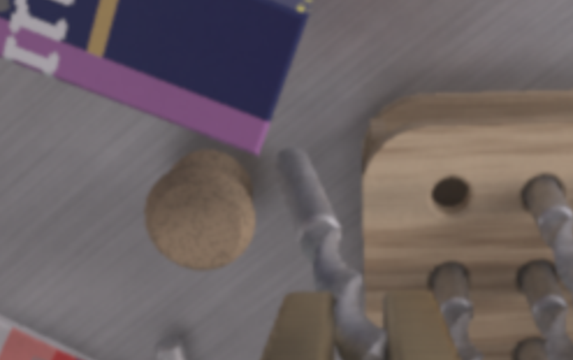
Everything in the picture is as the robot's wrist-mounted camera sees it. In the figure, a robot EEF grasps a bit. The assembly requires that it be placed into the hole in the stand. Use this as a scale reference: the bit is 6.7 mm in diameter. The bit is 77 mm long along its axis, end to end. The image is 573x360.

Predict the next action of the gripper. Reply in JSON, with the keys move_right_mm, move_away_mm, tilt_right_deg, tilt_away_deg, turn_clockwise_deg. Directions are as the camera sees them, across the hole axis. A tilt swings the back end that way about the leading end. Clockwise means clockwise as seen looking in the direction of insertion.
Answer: {"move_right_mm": 29.7, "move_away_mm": 10.8, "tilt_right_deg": -11, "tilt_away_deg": -1, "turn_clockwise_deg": 0}
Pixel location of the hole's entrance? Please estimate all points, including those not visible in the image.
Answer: [451, 197]
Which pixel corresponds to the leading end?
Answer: [291, 163]
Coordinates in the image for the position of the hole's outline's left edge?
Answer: [431, 198]
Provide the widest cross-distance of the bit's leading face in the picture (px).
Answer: 29
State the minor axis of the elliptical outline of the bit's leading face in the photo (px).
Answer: 28
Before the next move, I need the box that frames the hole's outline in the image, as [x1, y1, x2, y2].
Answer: [431, 178, 470, 216]
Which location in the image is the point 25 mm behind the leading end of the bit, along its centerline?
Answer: [311, 213]
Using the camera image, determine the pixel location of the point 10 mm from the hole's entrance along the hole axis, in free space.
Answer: [455, 216]
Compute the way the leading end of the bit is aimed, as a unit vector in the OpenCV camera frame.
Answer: [-0.19, -0.48, 0.86]
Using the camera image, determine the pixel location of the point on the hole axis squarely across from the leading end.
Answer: [454, 211]
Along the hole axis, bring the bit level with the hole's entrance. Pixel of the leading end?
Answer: [293, 151]
